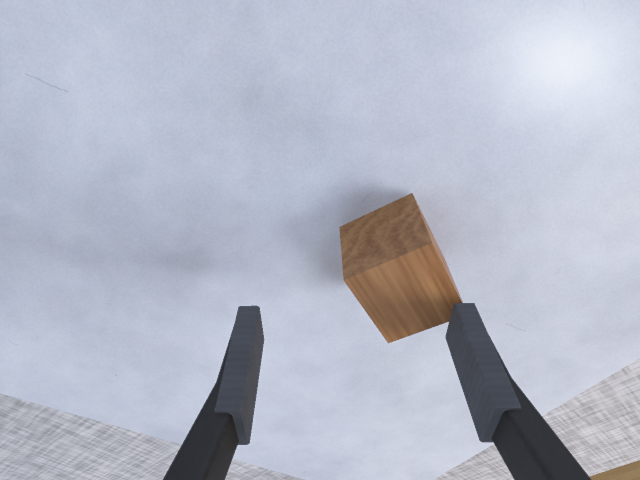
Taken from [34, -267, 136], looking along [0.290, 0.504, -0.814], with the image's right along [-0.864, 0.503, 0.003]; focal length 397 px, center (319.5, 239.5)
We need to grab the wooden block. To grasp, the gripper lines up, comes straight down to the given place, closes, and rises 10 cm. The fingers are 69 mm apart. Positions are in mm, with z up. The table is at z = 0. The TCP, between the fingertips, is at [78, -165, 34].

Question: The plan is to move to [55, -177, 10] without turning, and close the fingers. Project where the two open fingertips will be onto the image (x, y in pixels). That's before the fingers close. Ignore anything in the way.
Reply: [299, 235] and [478, 233]

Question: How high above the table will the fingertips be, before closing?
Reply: 10 mm

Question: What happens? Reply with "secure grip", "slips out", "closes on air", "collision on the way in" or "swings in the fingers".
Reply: secure grip

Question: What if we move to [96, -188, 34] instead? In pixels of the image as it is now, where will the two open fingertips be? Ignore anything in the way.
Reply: [182, 301] and [377, 298]

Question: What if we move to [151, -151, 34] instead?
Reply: [144, 399] and [301, 397]

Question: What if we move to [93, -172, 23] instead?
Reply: [223, 303] and [398, 301]

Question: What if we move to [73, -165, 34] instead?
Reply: [274, 318] and [462, 315]
